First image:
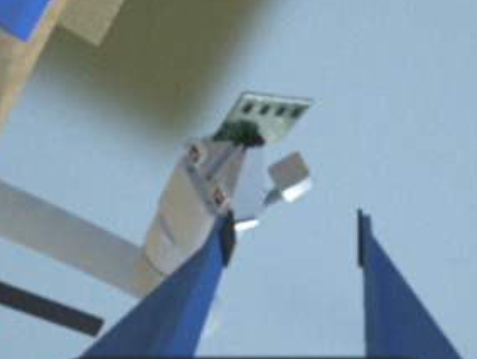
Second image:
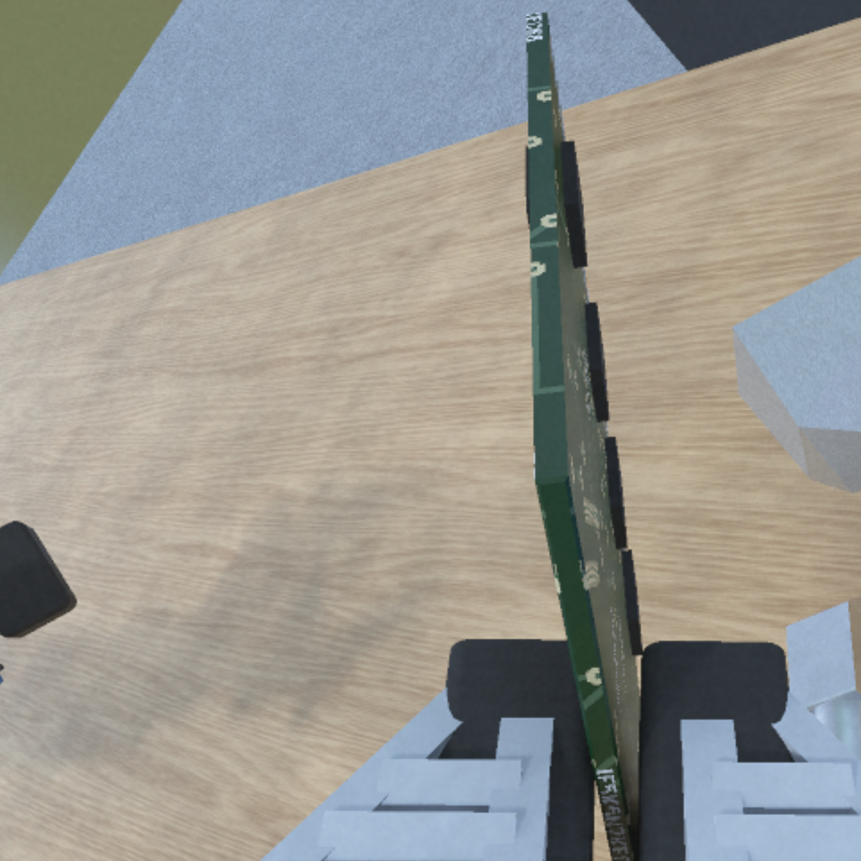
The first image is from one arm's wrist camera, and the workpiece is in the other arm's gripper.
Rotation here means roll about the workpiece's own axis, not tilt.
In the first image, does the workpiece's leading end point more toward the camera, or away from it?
toward
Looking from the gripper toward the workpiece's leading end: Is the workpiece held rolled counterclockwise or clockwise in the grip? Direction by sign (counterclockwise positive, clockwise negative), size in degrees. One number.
+7
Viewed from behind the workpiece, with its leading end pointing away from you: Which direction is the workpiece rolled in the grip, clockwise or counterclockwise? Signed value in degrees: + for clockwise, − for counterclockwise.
-7
